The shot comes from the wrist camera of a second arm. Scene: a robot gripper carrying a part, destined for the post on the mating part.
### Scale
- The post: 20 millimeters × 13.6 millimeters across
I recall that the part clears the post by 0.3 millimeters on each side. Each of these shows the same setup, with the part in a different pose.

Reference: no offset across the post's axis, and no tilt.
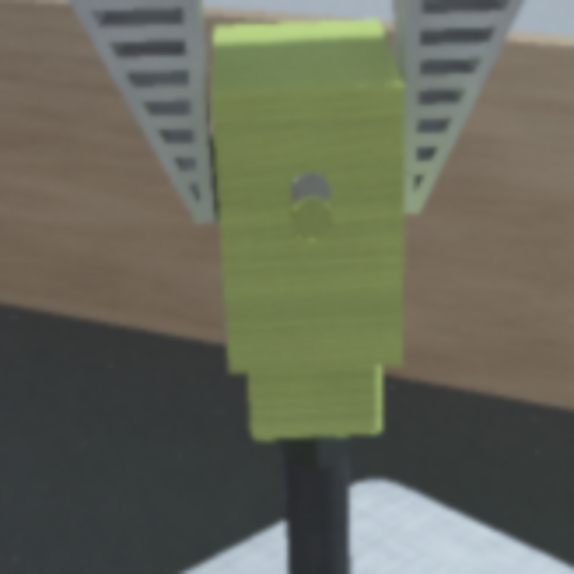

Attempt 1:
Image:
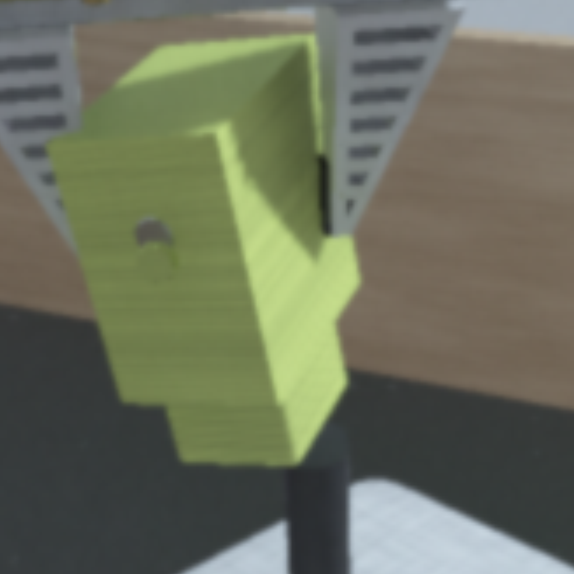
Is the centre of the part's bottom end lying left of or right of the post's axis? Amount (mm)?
Left, 10 mm
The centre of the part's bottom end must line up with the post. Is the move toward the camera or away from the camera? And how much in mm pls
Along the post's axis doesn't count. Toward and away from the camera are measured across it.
Away, 4 mm
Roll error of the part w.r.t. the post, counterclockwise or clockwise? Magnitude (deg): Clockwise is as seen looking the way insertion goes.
Clockwise, 22°
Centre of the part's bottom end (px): (265, 420)

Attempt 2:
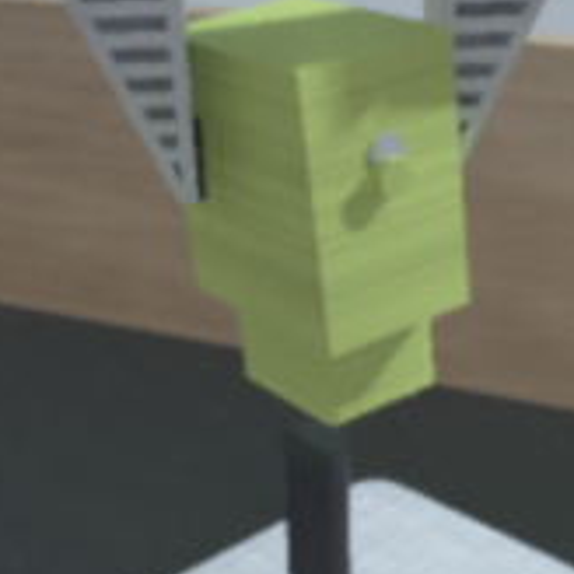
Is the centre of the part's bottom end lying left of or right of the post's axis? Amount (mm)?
Right, 5 mm
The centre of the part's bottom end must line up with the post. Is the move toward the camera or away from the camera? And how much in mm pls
0 mm
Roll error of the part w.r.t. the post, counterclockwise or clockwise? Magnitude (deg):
Counterclockwise, 32°
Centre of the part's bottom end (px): (338, 378)

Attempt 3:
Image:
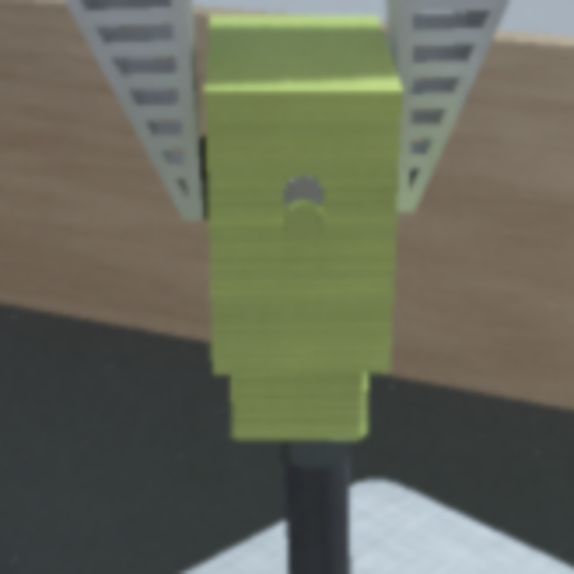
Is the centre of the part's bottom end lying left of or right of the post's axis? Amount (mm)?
Left, 3 mm
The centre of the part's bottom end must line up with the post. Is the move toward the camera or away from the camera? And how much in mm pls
Away, 4 mm
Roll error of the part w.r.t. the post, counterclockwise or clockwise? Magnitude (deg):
0°
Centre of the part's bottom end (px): (296, 399)

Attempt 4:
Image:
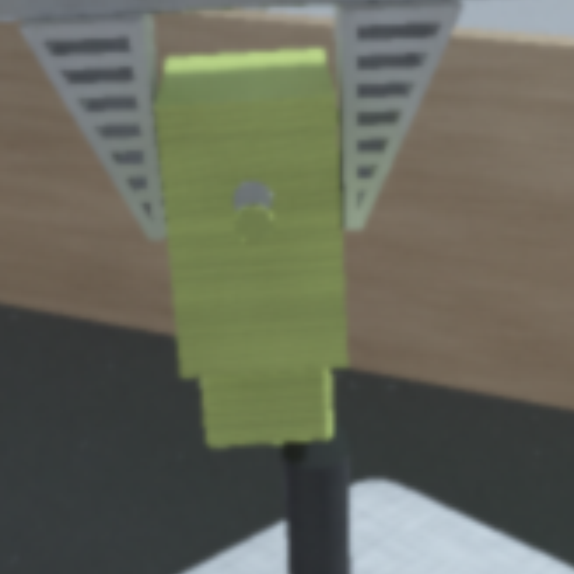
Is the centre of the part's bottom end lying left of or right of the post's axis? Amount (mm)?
Left, 9 mm
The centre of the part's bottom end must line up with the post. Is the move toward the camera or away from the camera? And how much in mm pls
Toward, 9 mm
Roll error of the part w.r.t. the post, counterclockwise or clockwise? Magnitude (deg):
0°
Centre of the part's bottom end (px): (268, 411)

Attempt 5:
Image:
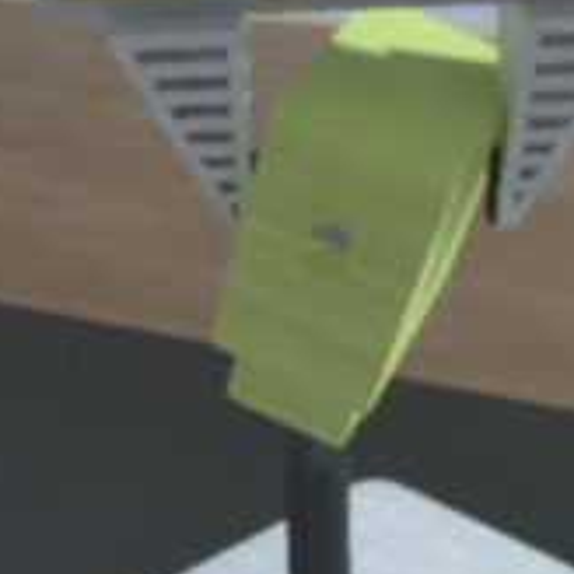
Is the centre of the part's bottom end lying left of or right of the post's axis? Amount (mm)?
0 mm
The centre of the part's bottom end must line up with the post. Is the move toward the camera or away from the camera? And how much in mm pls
Toward, 2 mm
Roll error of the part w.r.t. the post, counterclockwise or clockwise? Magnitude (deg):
Clockwise, 23°
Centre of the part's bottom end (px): (311, 375)

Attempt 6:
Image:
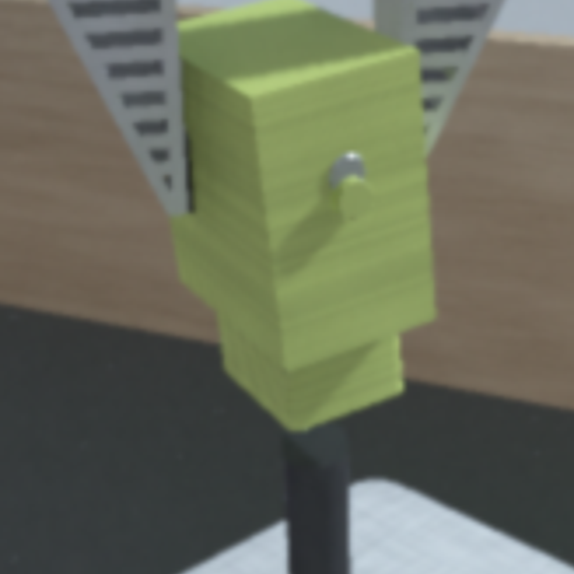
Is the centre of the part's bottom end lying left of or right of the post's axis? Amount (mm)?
0 mm
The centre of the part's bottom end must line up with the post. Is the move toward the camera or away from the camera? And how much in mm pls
Toward, 3 mm
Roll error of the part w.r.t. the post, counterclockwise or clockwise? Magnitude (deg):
Counterclockwise, 26°
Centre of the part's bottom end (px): (311, 379)

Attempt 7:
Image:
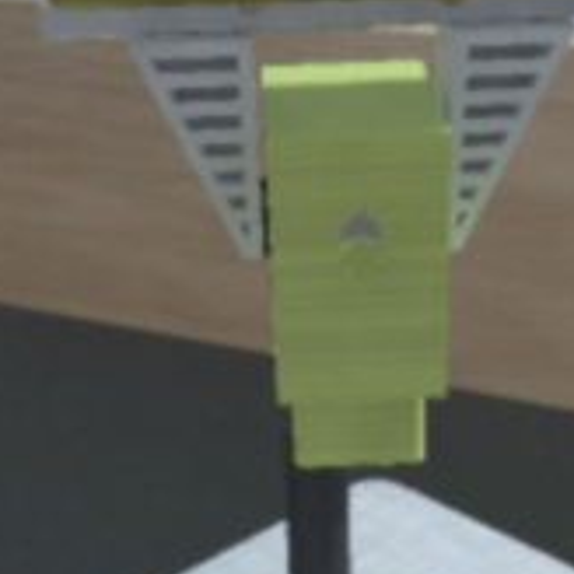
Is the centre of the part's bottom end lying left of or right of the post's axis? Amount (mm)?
Right, 8 mm
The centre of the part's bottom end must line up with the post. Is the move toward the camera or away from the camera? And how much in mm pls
Toward, 5 mm
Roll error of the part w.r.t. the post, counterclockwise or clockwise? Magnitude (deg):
0°
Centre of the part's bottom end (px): (354, 427)
